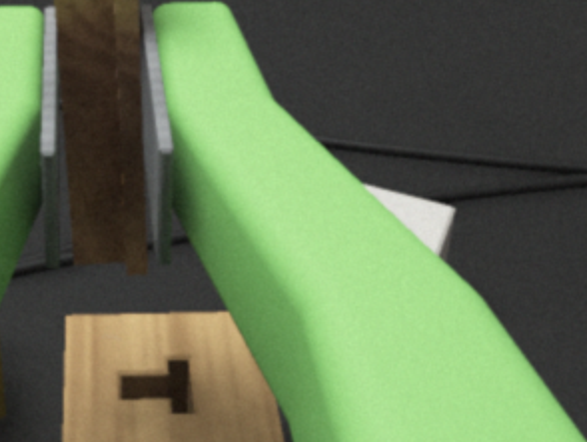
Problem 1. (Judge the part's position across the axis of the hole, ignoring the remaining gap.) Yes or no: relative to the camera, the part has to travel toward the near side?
Yes

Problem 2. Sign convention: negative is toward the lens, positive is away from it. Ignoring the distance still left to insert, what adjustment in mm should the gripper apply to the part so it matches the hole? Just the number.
-2

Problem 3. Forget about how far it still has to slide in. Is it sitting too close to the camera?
No

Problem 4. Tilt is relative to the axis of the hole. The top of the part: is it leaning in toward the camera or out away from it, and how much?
Out away from the camera, 1.5 degrees

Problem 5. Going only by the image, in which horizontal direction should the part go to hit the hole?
Rightward

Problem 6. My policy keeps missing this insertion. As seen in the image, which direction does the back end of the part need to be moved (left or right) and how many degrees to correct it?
Right, 1.5 degrees
